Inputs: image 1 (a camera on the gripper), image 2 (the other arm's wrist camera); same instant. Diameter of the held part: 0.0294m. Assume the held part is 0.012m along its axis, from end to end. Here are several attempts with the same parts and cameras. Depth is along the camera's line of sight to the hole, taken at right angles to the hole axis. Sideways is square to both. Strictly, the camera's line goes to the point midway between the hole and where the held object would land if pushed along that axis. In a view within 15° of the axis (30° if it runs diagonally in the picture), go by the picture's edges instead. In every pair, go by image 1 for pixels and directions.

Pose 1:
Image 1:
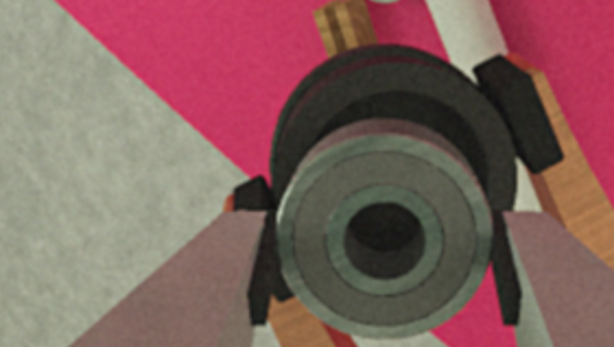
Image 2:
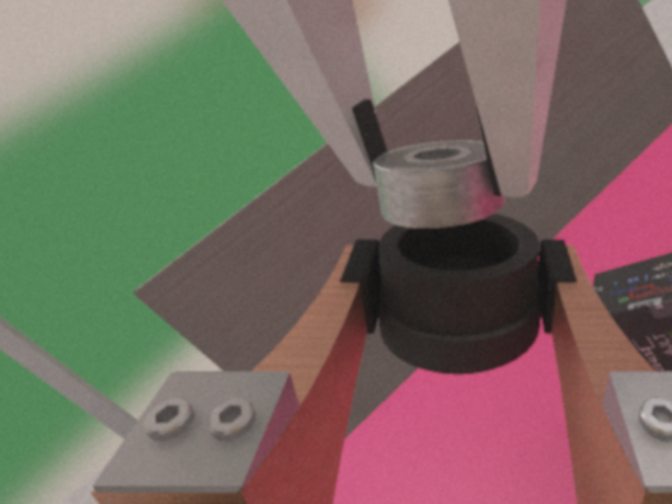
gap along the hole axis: 9.8 mm

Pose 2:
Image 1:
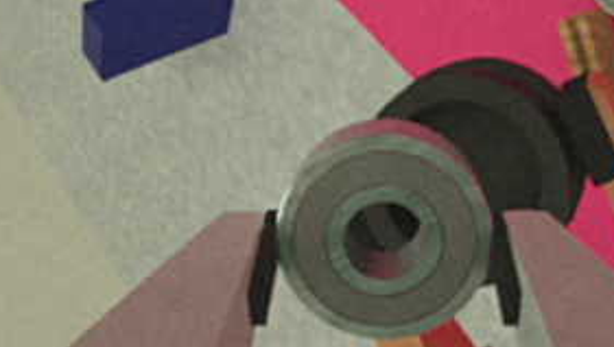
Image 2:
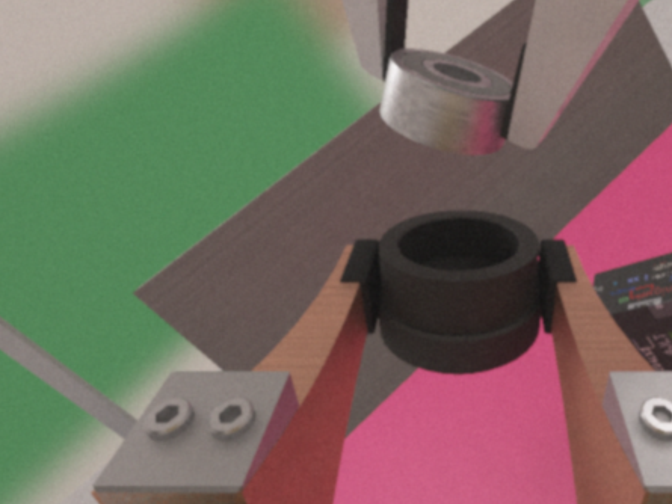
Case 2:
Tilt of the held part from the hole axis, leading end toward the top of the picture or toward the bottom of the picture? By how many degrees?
0°
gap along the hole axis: 28.3 mm

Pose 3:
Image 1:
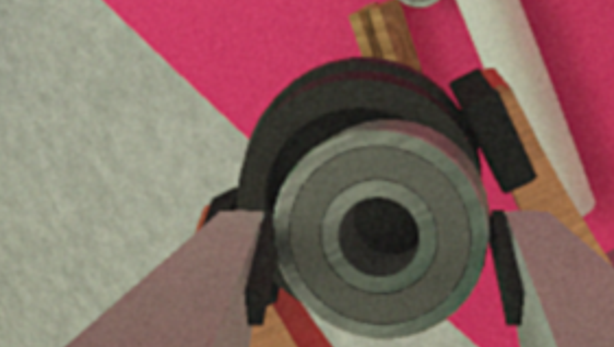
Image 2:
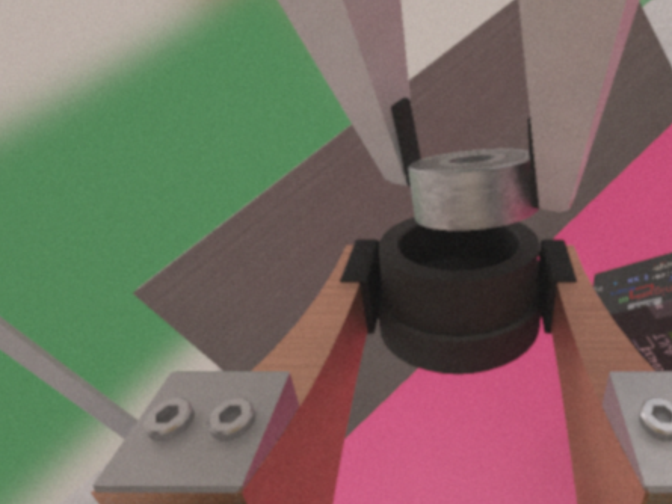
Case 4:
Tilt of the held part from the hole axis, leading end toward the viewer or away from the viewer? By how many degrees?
4° away
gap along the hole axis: 8.8 mm

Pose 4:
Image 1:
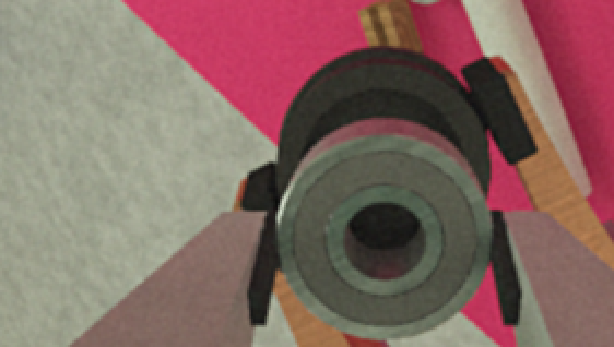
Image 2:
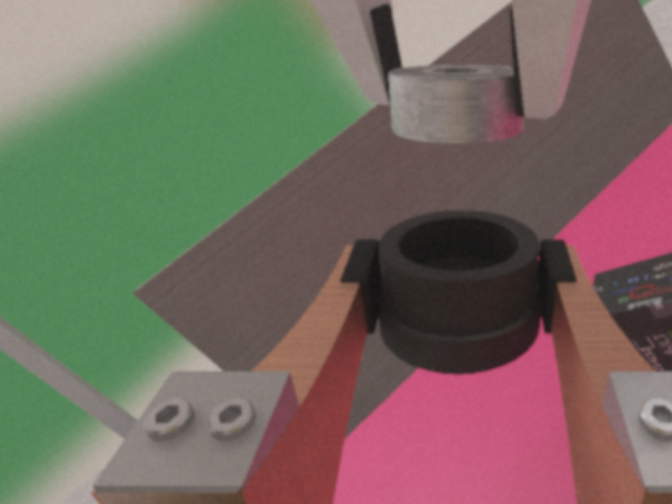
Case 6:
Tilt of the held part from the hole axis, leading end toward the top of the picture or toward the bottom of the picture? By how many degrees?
0°
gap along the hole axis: 28.3 mm

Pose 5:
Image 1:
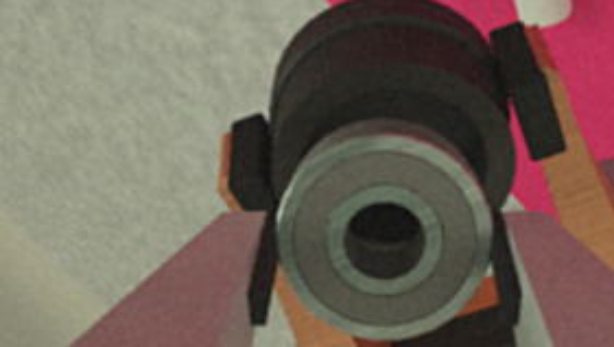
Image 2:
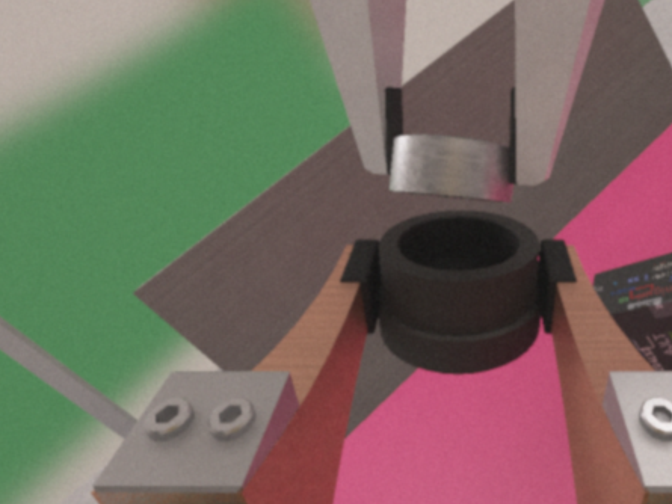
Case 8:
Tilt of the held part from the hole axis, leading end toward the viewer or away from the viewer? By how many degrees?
23° away
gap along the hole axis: 11.1 mm

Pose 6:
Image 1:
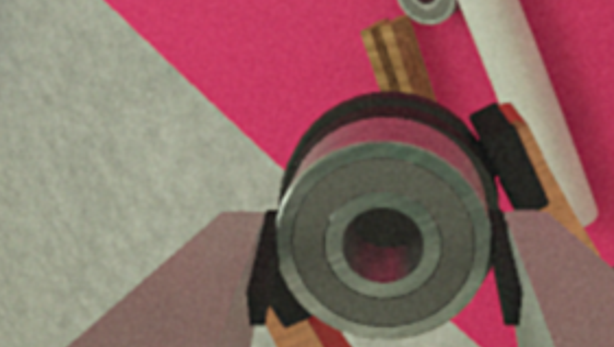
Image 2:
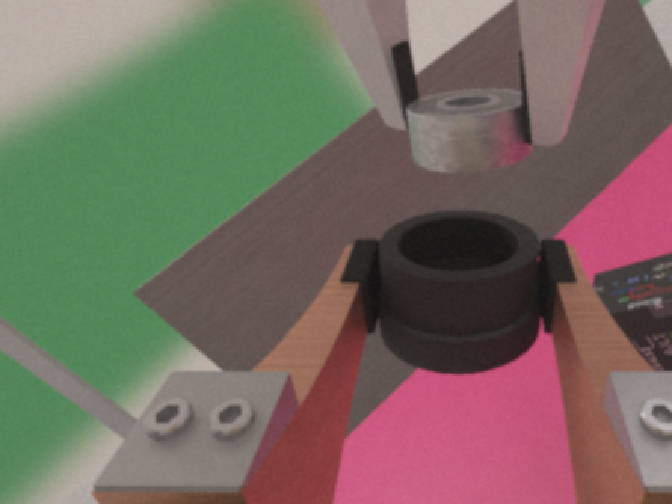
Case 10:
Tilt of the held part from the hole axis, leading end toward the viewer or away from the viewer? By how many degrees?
5° toward
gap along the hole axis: 20.6 mm
